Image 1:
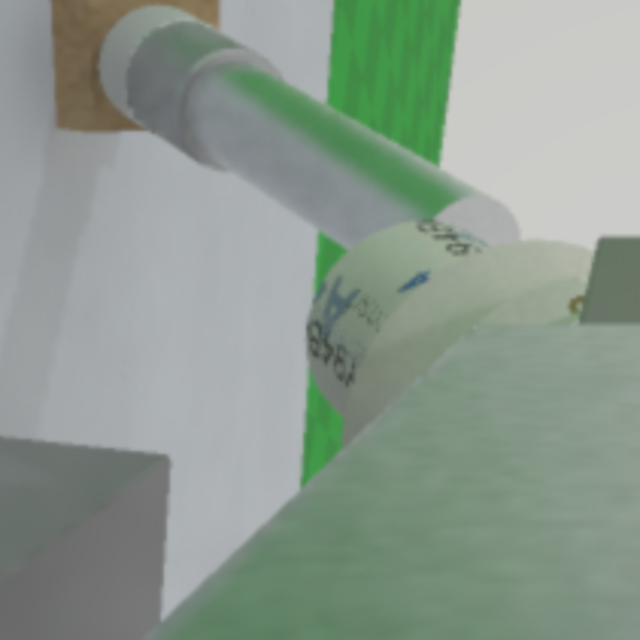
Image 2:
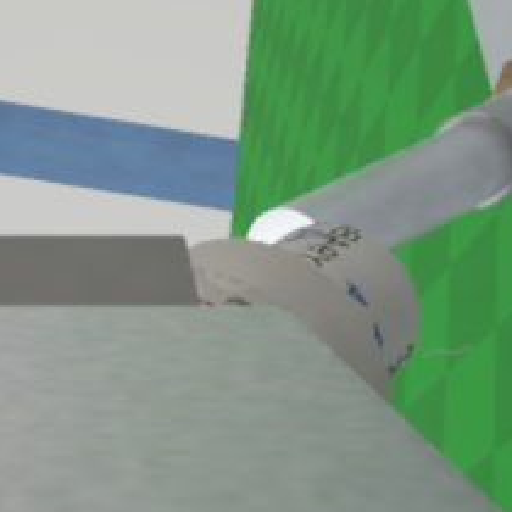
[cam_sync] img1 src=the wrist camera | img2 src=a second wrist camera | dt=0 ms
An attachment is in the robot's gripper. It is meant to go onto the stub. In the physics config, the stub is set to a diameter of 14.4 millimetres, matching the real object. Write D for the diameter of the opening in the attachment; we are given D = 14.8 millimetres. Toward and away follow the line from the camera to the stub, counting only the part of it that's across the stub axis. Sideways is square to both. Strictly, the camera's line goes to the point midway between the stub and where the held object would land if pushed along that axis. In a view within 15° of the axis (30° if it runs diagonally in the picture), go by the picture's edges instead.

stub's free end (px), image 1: [469, 256]
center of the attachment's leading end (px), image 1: [410, 325]
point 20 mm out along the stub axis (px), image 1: [571, 318]
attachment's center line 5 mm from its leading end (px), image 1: [431, 343]
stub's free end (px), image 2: [287, 257]
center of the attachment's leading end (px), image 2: [335, 306]
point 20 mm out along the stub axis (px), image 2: [205, 299]
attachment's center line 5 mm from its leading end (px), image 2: [318, 321]
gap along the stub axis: 10.2 mm
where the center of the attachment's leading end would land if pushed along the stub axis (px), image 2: [373, 284]
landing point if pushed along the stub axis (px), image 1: [362, 291]

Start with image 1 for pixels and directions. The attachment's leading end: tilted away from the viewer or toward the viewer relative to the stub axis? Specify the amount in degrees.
5 deg away

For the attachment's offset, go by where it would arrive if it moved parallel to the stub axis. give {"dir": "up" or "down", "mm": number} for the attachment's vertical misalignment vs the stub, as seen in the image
{"dir": "down", "mm": 10.0}

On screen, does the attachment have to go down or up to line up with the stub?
Up

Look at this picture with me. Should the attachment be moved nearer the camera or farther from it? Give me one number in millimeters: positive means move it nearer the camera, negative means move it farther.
-9.9 mm

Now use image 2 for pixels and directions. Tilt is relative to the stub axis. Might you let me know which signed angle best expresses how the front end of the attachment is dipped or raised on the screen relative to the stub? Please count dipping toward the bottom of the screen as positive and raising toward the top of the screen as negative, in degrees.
-5°

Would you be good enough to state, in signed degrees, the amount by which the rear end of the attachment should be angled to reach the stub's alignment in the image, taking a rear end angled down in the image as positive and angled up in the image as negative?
-5°
